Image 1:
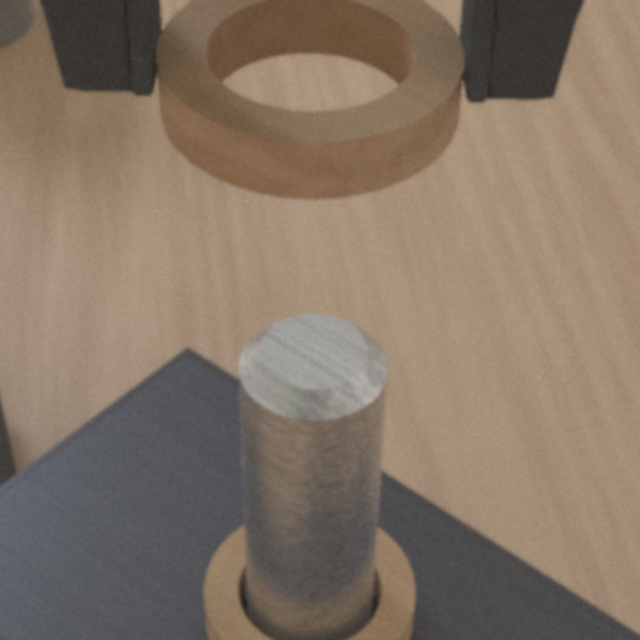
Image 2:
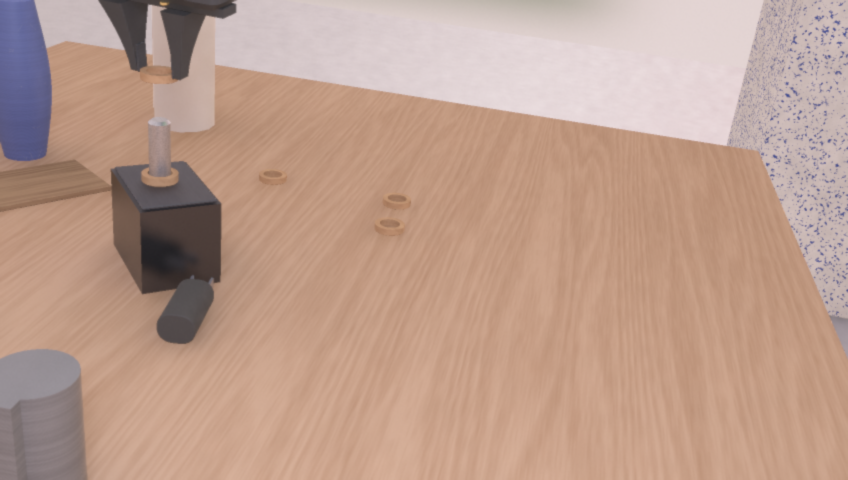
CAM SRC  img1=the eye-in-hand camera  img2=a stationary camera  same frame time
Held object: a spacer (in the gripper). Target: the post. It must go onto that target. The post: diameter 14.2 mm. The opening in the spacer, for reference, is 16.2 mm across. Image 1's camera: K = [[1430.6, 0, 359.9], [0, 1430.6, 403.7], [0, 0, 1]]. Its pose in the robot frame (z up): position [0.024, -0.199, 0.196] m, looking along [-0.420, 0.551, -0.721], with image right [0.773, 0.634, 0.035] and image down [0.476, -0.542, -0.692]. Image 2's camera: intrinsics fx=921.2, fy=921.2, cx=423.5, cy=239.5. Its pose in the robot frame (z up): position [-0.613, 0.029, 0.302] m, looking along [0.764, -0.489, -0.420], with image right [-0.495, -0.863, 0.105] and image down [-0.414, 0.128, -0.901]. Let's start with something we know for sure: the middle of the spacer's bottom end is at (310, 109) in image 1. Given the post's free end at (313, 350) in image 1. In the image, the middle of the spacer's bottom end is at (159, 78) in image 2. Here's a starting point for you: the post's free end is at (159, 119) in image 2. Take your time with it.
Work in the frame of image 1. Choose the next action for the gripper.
It's lined up and straight, so push it straight on.
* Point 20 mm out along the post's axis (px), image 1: (316, 178)
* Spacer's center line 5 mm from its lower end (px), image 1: (310, 55)
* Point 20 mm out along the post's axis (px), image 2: (158, 89)
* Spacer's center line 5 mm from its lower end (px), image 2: (159, 71)
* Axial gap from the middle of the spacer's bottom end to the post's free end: 2.71 cm
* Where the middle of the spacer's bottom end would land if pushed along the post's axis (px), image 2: (160, 119)
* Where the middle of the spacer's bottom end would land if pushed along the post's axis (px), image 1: (307, 352)
